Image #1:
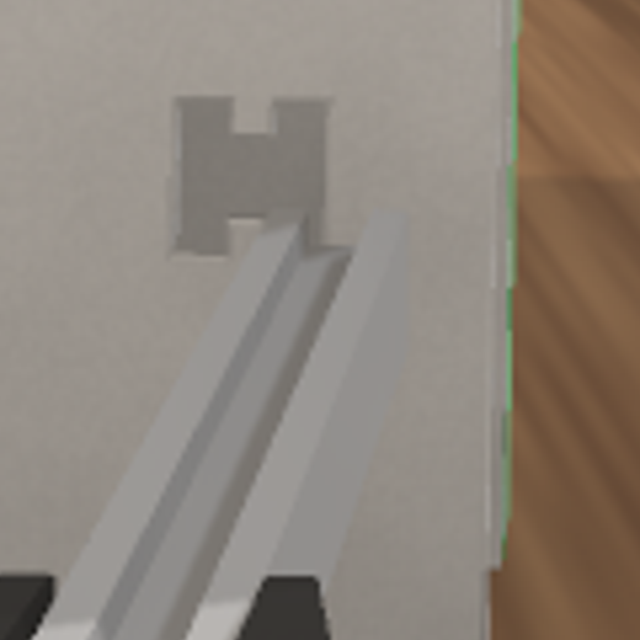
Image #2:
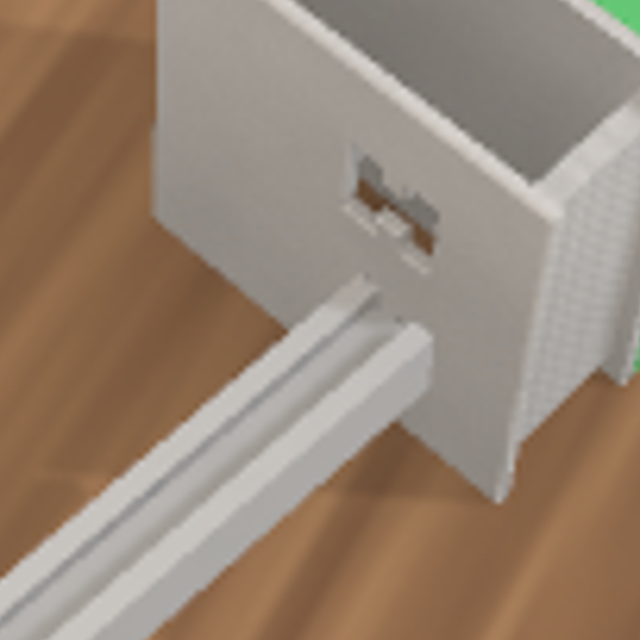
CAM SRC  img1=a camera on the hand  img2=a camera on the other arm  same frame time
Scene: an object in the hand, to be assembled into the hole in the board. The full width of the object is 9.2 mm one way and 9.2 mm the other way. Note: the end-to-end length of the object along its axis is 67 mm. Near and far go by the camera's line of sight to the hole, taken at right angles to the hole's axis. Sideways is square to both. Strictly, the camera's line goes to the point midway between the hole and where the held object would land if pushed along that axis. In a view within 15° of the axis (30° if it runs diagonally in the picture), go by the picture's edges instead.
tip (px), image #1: (341, 277)
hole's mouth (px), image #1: (249, 179)
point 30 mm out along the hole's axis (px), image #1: (161, 333)
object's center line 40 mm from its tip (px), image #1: (201, 595)
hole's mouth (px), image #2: (389, 210)
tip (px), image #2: (396, 329)
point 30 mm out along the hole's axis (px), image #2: (157, 414)
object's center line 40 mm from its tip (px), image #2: (66, 616)
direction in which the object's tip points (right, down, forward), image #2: [0.72, -0.55, 0.42]
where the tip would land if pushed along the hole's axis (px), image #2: (446, 284)
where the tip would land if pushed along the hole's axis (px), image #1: (353, 244)

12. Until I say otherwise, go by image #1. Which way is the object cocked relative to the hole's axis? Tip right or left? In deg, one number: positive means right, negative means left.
0.8

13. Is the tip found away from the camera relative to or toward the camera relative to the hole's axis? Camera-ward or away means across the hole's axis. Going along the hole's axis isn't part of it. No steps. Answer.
away

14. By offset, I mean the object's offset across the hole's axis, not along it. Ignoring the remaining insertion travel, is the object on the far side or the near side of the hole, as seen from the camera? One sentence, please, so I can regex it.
It is on the far side.

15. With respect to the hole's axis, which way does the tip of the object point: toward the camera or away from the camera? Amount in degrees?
toward, 4.2 deg

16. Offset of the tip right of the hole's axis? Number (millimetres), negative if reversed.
8.6

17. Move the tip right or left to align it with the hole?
left
